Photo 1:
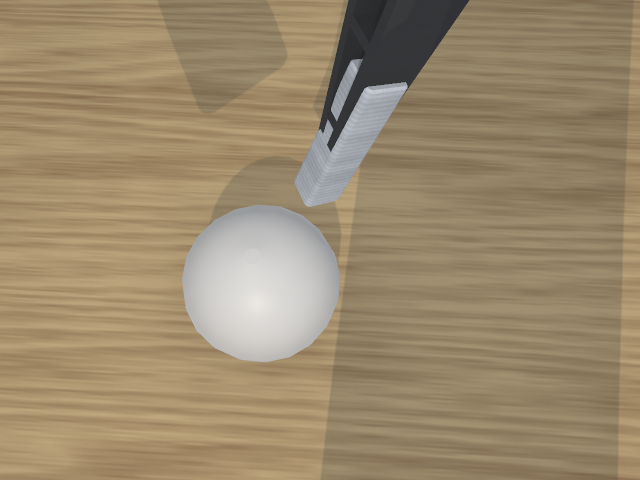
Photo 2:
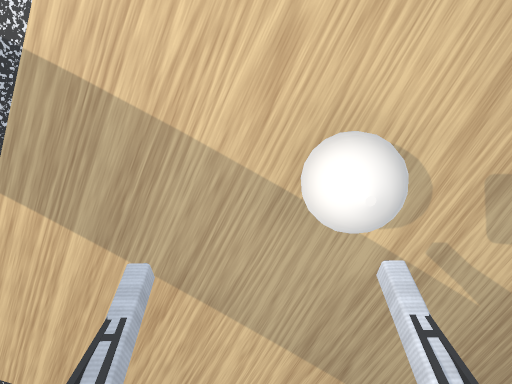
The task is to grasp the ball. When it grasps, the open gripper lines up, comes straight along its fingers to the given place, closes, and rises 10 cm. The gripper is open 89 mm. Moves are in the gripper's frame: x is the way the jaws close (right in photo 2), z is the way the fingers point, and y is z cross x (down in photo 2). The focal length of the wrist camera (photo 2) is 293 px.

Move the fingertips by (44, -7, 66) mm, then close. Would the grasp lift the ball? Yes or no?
Yes

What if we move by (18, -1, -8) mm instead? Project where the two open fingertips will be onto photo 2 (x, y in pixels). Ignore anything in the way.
(195, 287) and (435, 284)

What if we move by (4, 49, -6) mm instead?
(180, 340) and (363, 338)

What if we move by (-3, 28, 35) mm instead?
(176, 246) and (338, 244)

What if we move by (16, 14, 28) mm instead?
(206, 240) and (385, 238)
